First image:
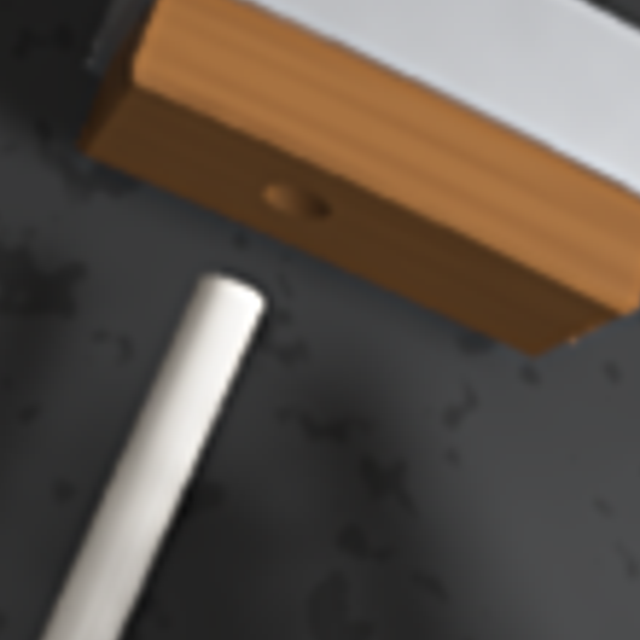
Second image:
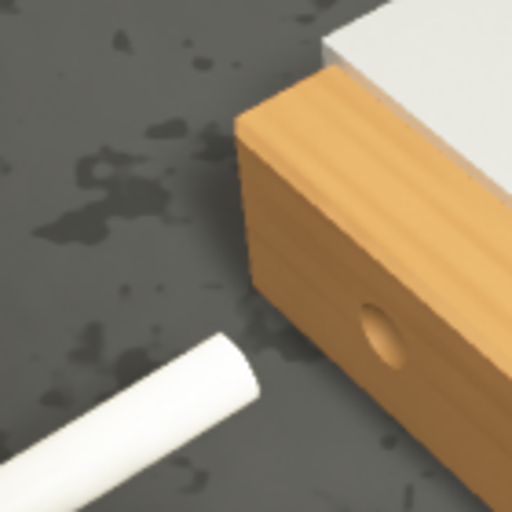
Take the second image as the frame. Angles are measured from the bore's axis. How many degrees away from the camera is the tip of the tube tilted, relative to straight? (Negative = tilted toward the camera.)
-6.0°
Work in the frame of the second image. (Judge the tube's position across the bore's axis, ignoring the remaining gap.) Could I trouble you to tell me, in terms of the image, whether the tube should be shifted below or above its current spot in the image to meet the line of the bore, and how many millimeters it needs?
Below, 5 mm
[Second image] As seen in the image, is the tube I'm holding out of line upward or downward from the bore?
upward
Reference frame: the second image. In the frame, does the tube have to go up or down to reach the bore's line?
It has to go down in the frame.
